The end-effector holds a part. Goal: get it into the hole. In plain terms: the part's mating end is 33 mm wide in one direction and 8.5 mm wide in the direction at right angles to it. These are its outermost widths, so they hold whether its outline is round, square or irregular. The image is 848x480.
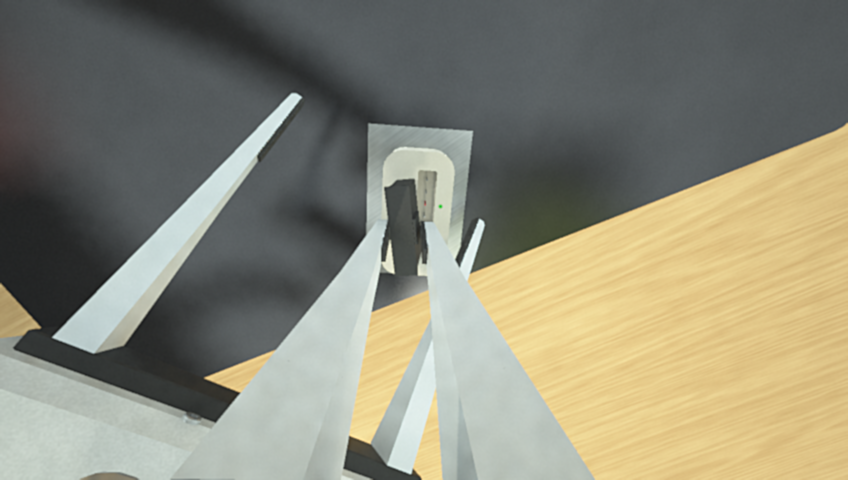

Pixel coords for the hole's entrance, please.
[425, 205]

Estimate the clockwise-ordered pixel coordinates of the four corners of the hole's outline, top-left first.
[418, 169], [437, 171], [432, 238], [414, 237]

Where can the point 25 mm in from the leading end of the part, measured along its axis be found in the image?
[401, 232]

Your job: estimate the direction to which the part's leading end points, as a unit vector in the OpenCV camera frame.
[0.07, -0.31, 0.95]

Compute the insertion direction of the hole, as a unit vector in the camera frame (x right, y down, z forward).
[-0.02, -0.31, 0.95]

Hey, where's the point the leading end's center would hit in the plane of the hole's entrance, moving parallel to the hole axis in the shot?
[409, 208]

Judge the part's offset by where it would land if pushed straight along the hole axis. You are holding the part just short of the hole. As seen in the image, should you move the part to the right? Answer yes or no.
Yes

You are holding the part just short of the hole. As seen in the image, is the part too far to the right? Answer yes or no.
No

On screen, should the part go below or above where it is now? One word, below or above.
above

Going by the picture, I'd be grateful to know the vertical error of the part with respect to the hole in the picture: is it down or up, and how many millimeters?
Down, 1.4 mm

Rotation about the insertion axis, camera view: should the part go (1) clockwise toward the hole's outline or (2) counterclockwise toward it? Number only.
1

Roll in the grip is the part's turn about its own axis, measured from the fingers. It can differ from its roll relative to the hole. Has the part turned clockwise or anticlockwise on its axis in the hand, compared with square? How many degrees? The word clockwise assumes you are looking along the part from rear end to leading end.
anticlockwise, 9°

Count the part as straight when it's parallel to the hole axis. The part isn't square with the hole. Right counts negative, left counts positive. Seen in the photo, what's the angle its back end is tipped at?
5°
